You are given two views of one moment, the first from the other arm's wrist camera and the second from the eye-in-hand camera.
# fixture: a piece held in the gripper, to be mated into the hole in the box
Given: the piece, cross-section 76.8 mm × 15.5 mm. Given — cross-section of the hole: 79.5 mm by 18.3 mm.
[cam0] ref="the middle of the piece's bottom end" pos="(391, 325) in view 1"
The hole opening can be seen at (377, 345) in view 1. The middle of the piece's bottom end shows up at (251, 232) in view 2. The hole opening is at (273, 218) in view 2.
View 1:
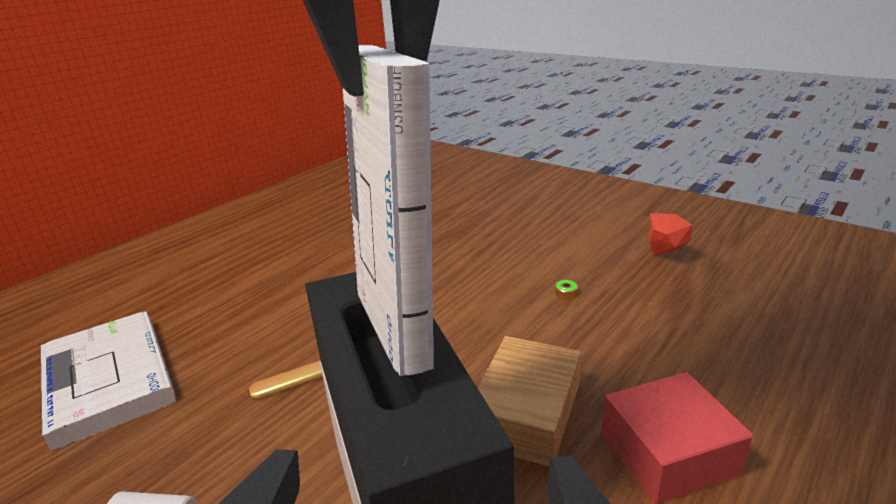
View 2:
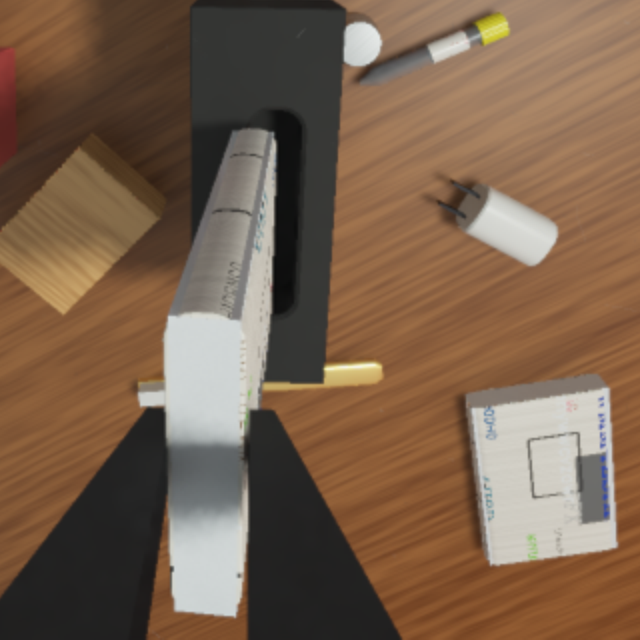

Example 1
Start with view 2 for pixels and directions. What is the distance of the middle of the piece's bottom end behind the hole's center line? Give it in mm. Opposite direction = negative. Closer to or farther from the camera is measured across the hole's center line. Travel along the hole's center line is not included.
+2.1

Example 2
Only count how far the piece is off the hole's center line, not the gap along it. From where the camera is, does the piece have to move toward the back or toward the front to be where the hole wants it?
front

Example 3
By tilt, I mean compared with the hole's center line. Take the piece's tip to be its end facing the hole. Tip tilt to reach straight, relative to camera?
3° away from the camera.

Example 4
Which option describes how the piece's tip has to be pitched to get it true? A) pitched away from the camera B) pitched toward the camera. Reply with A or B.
A
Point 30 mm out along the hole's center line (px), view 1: (368, 288)
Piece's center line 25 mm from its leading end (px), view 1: (389, 274)
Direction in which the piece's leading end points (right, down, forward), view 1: [0.00, 0.91, 0.41]
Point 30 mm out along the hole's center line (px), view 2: (276, 253)
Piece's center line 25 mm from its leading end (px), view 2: (244, 266)
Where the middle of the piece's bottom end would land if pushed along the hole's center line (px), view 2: (251, 224)
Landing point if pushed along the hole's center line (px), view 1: (393, 338)

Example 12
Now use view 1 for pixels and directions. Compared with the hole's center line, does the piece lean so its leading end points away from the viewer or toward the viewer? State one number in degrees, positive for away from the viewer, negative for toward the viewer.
-4

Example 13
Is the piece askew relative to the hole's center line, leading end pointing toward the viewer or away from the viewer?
Toward
